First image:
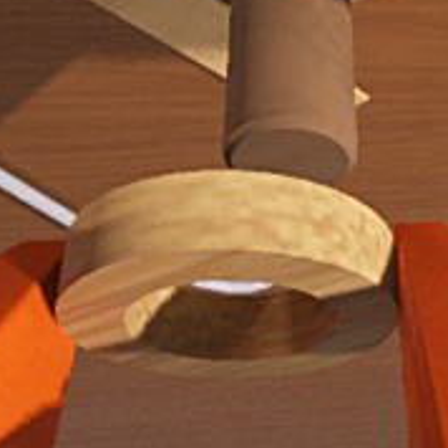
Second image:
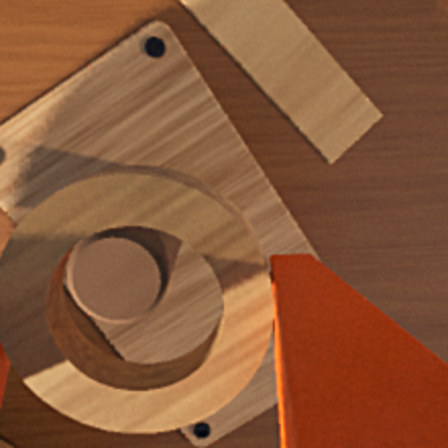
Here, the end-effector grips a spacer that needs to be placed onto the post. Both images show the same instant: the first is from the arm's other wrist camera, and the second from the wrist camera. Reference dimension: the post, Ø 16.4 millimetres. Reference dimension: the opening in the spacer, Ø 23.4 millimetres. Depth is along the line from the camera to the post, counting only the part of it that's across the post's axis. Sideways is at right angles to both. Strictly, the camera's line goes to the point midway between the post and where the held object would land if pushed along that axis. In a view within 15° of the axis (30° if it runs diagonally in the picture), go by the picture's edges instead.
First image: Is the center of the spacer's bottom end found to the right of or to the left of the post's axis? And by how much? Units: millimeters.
left, 6 mm

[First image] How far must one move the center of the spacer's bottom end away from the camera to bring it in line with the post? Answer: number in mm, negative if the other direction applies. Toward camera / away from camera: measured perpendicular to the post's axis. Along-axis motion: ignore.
-3

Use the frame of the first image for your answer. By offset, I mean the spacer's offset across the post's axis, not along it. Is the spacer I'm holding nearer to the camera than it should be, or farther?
It's farther than it should be.

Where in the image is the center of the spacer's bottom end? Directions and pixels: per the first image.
[237, 255]

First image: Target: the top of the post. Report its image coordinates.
[291, 163]

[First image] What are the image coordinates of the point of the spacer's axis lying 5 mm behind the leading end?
[236, 294]

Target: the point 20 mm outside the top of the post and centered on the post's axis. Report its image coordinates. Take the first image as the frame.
[291, 316]

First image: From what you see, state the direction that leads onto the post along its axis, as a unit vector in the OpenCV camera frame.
[-0.07, -0.88, 0.47]

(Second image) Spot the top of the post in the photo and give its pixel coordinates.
[116, 279]

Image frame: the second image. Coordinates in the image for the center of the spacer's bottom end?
[145, 290]

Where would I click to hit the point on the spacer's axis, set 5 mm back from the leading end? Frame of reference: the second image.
[140, 302]

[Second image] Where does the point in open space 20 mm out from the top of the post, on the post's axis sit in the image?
[89, 326]

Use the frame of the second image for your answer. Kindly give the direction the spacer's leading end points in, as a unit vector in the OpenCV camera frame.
[-0.08, -0.29, 0.95]

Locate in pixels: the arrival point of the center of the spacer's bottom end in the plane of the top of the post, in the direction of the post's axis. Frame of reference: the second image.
[154, 267]

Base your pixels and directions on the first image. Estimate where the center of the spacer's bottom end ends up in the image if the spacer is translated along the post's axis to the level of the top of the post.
[240, 173]

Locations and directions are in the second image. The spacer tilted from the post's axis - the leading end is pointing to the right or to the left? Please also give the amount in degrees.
0.0 degrees
